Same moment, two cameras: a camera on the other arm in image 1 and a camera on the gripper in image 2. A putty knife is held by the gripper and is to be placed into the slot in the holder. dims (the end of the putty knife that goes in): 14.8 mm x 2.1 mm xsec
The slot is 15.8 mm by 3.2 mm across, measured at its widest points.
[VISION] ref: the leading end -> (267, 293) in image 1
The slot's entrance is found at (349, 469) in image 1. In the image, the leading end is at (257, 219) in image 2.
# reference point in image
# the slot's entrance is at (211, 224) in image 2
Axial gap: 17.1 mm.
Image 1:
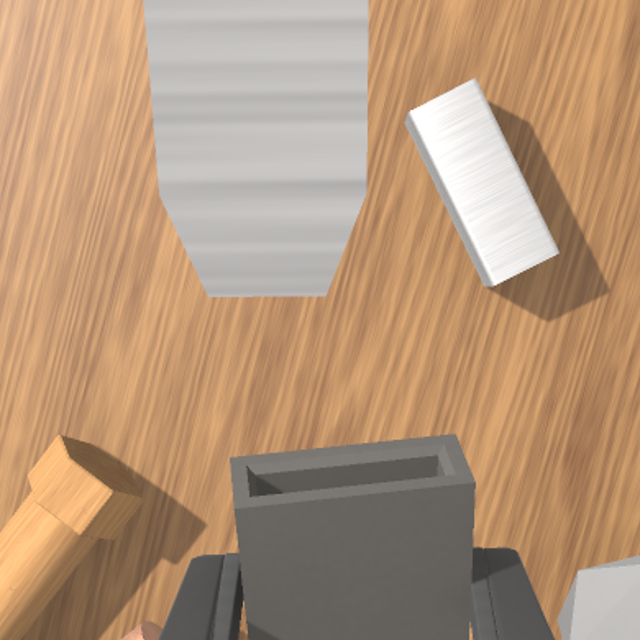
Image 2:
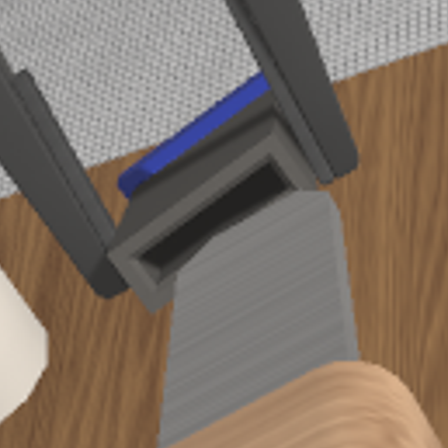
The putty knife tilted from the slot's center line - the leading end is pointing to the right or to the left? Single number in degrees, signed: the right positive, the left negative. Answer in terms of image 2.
-1
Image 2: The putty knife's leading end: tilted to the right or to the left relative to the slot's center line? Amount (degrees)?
left, 1 degree
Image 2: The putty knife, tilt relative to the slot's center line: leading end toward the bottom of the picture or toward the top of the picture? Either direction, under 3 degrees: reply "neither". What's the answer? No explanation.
up
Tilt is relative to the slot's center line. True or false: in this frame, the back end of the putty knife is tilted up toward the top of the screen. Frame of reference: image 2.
False
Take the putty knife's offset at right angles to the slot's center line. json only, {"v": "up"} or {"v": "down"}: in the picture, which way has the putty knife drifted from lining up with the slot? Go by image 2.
{"v": "up"}
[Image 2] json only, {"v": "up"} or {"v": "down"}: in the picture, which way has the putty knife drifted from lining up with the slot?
{"v": "up"}
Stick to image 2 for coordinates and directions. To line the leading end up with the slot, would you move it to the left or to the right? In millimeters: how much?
left, 4.6 mm
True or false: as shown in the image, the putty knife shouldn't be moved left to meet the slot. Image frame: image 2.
False
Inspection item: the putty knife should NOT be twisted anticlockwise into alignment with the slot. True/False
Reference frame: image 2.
False
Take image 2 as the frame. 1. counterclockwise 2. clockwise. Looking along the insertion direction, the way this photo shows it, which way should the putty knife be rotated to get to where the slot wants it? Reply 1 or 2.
1
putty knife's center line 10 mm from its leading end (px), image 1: (262, 162)
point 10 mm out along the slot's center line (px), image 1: (345, 367)
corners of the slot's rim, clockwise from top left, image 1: (254, 468), (438, 449), (446, 470), (257, 491)
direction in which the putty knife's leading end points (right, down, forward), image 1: [0.01, 0.89, 0.46]
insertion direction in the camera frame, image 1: [0.04, 0.85, 0.53]
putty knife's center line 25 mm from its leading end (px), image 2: (258, 301)
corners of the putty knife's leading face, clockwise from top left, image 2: (211, 238), (298, 190), (304, 200), (217, 248)
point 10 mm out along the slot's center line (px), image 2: (208, 243)
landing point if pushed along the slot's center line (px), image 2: (260, 189)
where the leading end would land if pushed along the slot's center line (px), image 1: (281, 477)
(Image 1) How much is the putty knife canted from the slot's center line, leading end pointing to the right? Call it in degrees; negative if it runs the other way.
-2
